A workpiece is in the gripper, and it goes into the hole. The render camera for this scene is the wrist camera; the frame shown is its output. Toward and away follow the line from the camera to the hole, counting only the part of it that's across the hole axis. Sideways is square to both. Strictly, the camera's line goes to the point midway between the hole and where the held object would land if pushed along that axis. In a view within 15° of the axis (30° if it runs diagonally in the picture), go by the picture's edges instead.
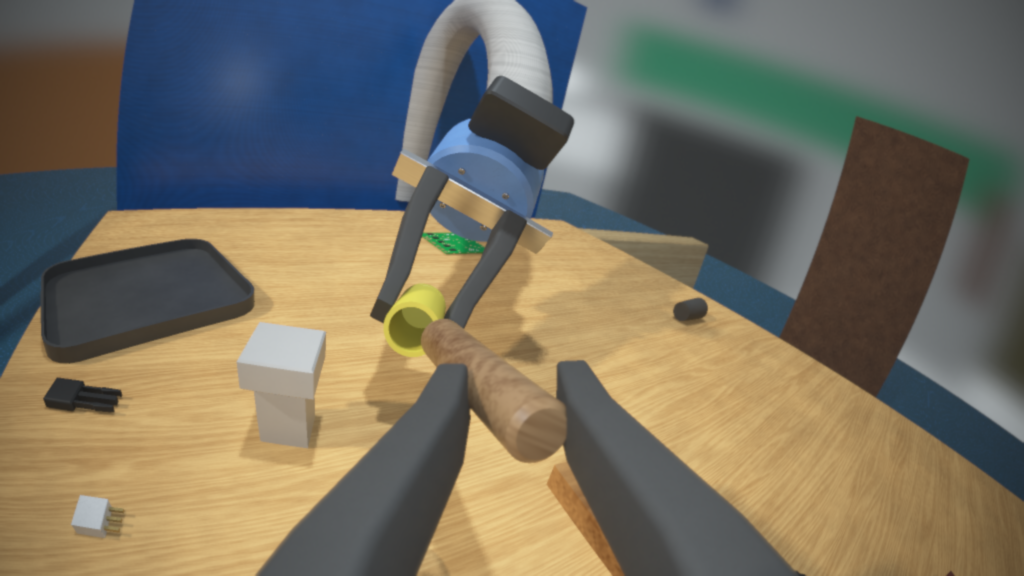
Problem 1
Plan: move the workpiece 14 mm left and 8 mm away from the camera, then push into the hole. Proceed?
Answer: Not yet. Tilt the workpiece's back end 18° left and 8° away from the camera, pivoting on its tip. Then make that move, and slide it straight in.

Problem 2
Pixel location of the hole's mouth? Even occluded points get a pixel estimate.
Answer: (411, 329)

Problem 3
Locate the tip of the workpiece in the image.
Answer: (441, 338)

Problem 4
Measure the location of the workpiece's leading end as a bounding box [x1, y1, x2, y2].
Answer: [424, 322, 457, 354]

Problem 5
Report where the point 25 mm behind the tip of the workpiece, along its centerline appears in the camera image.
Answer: (458, 356)

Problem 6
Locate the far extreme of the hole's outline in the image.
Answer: (404, 350)

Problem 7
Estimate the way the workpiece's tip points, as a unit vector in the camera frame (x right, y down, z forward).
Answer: [-0.42, -0.16, 0.89]

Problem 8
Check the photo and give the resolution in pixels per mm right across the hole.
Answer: 2.0

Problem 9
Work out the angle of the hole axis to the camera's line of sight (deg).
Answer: 18

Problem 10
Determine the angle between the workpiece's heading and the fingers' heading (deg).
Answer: 24

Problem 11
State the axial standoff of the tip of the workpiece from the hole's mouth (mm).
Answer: 24

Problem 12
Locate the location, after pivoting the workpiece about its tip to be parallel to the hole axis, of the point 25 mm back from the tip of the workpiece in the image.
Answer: (436, 358)

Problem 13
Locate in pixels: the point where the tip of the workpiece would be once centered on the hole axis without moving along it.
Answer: (404, 345)

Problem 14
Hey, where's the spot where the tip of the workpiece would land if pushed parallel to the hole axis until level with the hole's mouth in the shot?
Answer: (444, 323)
